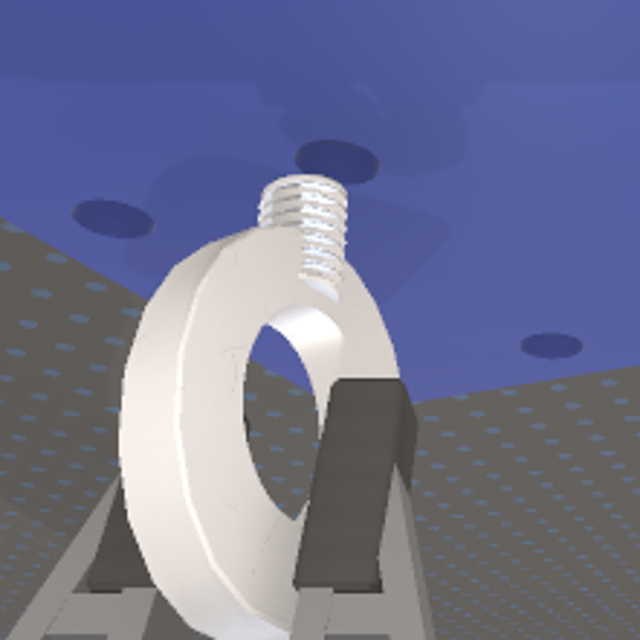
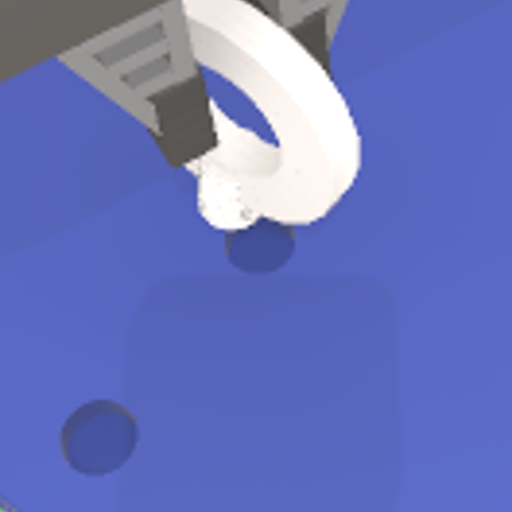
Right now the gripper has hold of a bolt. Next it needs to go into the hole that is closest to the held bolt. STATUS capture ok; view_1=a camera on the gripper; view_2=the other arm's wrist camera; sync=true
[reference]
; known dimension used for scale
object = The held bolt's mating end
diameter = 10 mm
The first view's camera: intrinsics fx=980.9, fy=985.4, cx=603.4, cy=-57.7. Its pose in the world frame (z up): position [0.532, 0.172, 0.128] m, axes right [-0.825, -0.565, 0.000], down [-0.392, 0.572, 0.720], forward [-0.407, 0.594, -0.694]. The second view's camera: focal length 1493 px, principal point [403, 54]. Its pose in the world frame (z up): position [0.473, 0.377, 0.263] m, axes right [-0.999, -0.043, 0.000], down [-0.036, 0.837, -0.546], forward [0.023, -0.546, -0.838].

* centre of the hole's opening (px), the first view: [337, 163]
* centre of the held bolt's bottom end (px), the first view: [305, 195]
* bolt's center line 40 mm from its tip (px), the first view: [268, 597]
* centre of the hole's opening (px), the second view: [259, 241]
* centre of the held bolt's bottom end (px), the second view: [231, 202]
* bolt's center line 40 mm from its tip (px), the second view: [237, 35]
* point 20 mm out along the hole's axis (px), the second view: [248, 177]
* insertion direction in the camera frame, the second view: [0.00, 0.55, 0.84]
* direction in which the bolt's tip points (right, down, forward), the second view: [-0.11, 0.60, 0.79]
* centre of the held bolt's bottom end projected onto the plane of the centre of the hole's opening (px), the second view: [236, 223]
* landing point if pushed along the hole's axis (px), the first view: [317, 143]
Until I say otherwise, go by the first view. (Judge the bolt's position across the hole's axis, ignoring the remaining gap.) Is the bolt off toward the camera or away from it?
toward
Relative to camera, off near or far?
Near
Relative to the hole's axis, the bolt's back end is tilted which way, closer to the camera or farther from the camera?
closer
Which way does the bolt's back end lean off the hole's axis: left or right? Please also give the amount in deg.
right, 7°
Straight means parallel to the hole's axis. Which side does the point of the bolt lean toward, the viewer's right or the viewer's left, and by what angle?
The viewer's left, 7°
